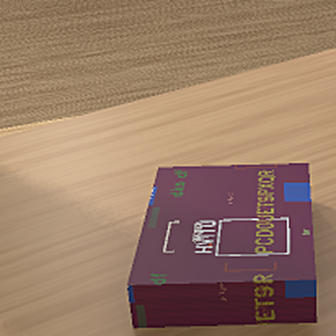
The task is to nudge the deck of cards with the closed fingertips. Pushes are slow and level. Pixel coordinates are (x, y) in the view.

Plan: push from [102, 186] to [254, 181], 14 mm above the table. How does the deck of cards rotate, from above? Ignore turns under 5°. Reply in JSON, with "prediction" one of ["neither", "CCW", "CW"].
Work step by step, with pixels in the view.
In the view, it goes mostly right.
The center of mass is at [229, 237]. Projected to the push's height, it's at [229, 227].
The push's line passes above the center of mass.
Pushing right, above the center of mass, turns it clockwise.
Answer: {"prediction": "CW"}
